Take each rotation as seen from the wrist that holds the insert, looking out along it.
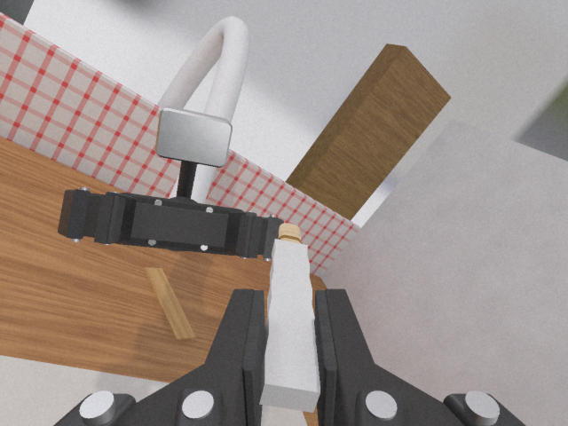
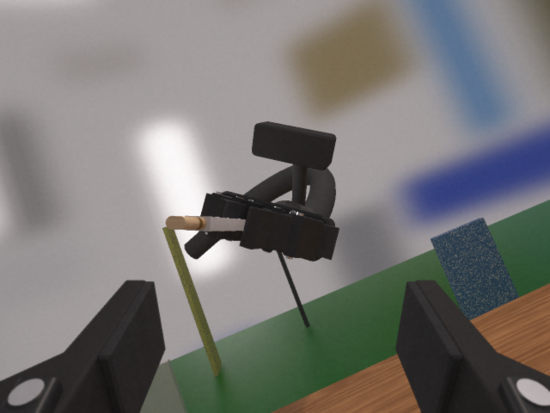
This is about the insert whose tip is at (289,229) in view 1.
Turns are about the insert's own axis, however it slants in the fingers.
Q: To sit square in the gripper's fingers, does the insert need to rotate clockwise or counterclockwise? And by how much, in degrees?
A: counterclockwise, 12.5°
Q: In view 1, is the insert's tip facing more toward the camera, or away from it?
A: away
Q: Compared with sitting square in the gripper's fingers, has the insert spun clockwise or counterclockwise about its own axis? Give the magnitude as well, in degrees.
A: clockwise, 12.5°
